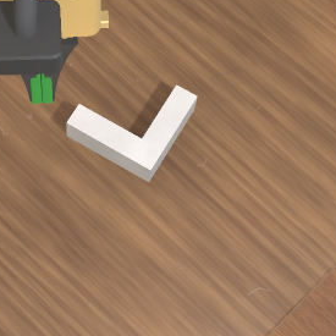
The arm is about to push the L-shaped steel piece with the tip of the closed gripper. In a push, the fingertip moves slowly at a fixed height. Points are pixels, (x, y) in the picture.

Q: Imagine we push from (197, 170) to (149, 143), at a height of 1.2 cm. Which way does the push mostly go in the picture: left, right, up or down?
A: left

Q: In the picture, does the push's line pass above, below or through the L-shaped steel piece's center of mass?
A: Through it

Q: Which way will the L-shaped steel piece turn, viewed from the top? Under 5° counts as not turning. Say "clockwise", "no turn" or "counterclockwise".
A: no turn
